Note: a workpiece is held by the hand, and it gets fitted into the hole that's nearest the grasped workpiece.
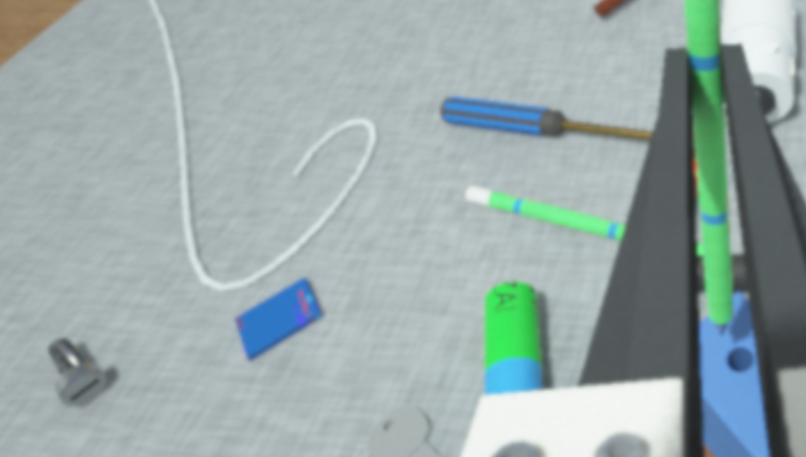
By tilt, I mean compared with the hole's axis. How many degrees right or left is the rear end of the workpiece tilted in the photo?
4° right.
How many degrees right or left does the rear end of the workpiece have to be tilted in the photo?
4° left.
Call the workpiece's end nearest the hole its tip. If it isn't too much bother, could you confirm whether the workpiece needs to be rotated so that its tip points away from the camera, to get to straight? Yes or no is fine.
Yes
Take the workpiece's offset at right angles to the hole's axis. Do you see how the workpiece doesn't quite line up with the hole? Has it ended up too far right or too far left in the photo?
It's ended up too far left.
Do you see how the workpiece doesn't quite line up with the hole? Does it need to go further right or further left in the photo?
It needs to go further right.
